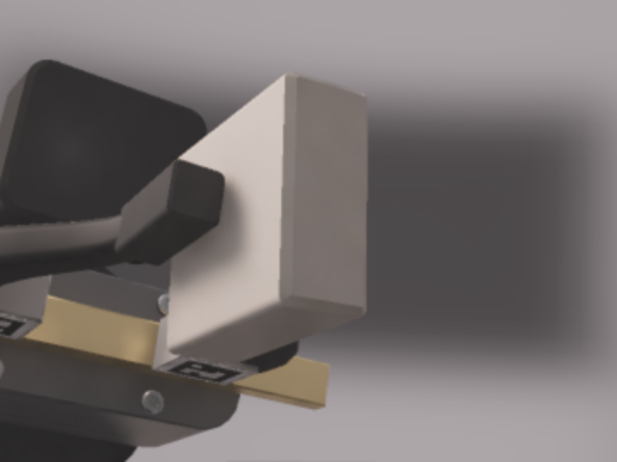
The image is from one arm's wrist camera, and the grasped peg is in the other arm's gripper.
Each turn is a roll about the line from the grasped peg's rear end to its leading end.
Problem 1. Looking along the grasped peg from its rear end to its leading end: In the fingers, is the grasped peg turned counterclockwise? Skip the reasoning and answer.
no
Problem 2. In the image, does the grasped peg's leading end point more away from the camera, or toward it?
toward
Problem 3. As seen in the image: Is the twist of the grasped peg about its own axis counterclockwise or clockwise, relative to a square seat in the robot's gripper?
counterclockwise
